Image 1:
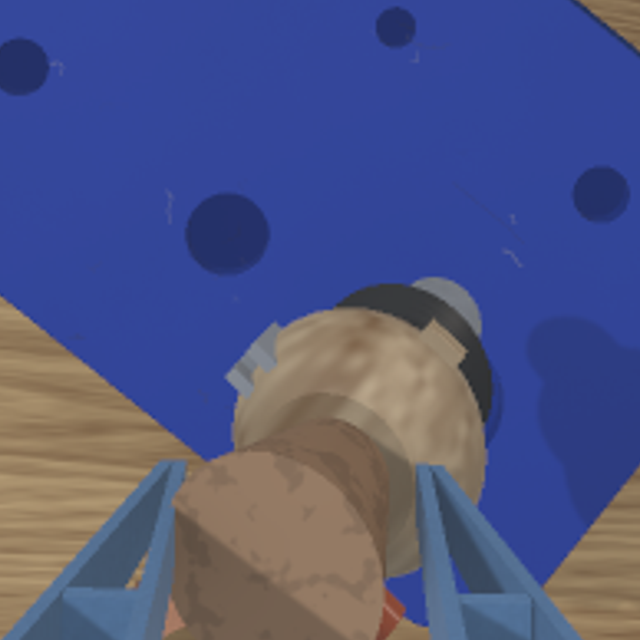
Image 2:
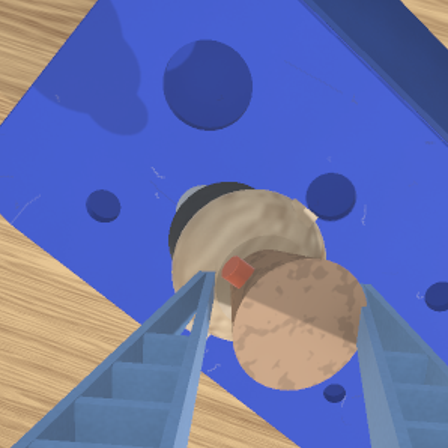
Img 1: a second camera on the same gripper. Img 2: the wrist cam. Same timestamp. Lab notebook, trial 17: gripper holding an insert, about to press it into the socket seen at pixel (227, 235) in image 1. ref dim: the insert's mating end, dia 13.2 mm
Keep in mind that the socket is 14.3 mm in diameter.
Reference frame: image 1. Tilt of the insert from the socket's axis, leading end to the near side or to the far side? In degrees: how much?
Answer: near side, 1.7°
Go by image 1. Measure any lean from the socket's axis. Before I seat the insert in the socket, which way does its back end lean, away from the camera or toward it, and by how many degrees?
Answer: Away from the camera, by 1.7 degrees.
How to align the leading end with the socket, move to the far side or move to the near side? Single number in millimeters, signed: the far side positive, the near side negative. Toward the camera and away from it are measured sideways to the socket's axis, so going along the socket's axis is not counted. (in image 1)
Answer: -5
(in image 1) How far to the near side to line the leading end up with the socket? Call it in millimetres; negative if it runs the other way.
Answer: 5
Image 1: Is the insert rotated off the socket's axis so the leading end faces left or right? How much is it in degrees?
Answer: right, 20.0°
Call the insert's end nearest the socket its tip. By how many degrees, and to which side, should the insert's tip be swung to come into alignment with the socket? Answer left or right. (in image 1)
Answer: 20.0 degrees, left
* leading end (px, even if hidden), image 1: [439, 319]
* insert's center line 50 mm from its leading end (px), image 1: [329, 481]
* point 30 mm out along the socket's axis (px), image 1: [213, 294]
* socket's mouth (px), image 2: [331, 197]
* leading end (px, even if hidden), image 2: [201, 210]
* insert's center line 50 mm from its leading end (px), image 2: [266, 285]
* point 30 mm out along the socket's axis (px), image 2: [337, 233]
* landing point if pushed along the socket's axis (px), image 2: [212, 176]
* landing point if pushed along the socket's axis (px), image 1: [423, 257]
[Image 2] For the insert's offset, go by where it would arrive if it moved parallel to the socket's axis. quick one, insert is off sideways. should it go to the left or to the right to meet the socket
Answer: to the right
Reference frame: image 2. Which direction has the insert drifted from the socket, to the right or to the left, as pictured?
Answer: It has drifted to the left.
